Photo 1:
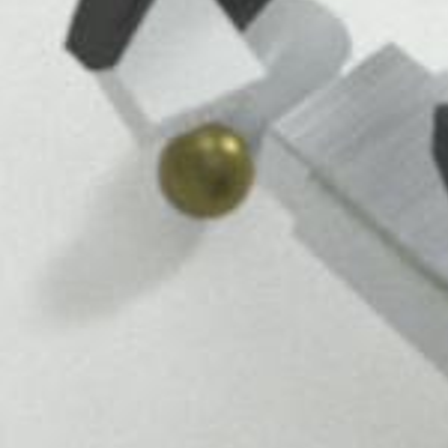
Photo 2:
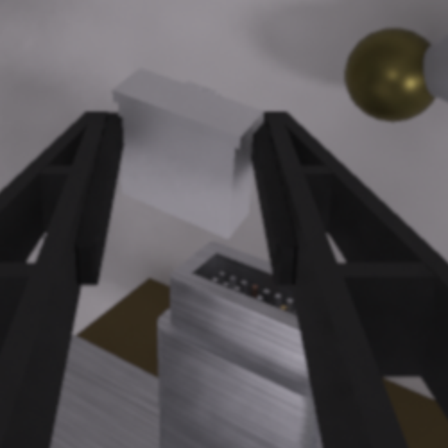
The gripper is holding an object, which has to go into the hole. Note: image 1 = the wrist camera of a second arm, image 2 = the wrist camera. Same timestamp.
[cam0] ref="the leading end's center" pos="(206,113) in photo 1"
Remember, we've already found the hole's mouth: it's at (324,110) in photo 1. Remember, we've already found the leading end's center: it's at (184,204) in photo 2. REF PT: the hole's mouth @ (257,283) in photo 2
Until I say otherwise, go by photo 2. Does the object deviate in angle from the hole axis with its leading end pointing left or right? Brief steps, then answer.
Leading end at (184,204)
10 mm back along its center line: (185,154)
If it were straight, that would be at (184,145)
The difference has a component of 2.2 px right
At about 6.73 px/mm, that's 2.2 / 6.73 = 0.3 mm
Its tail end leans asin(0.3 / 10) = 2° that way, so its leading end points left
=> Left

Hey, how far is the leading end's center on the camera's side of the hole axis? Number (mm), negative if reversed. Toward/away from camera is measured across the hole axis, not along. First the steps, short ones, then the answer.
Photo 2: leading end at (184,204), hole at (257,283)
Photo 1: leading end at (206,113), hole at (324,110)
Let g be the gap along the axis, d the offset away from photo 2's camera, and s the offset to the right in photo 2
s ≈ -11.4 mm
In photo 2 it looks 11.2 mm out along the axis: 0.82 g + 0.57 d + 0.03 s = 11.2
In photo 1 it looks 10.5 mm across the axis (down is positive): 0.92 d - 0.38 s = 10.5
Solving: g = 9.4 mm, d = 6.7 mm
=> -6.7

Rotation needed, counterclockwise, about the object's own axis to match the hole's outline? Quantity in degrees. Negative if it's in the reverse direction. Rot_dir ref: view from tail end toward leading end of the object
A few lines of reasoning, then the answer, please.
Across its leading end, its midline runs from (133,182) to (238,227)
Matched to the hole, that would run from (136,180) to (236,230)
So it's rolled about 4° counterclockwise
=> -4

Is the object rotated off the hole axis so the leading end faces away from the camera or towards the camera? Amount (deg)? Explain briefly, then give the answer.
If it were straight, the object would be seen about 61° from end-on
It's seen about 47° from end-on
Its tail end leans 61 - 47 = 14° towards the camera, so its leading end points away from the camera
=> 14° away

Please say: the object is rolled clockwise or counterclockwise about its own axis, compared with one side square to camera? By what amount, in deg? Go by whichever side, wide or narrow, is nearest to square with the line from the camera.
30° clockwise

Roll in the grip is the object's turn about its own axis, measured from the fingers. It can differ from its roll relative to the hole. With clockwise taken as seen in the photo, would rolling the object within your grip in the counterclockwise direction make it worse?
No

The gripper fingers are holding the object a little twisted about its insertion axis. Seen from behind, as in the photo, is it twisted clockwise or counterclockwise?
Clockwise
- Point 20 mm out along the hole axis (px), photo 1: (223,25)
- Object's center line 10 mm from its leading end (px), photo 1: (167,56)
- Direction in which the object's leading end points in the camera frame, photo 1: [0.54, 0.77, -0.34]
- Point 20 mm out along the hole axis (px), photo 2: (262,164)
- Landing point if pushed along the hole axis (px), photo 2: (184,257)
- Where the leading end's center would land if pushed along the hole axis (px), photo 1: (256,158)

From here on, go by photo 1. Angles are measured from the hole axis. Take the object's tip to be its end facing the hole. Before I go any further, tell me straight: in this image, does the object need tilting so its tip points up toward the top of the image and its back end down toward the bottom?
Yes

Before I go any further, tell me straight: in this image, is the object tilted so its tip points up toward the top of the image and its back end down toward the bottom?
No

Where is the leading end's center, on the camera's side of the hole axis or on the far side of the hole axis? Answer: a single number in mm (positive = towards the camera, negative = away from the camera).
+7.7

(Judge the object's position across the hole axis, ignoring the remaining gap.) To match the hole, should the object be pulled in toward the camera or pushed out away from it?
Pushed out
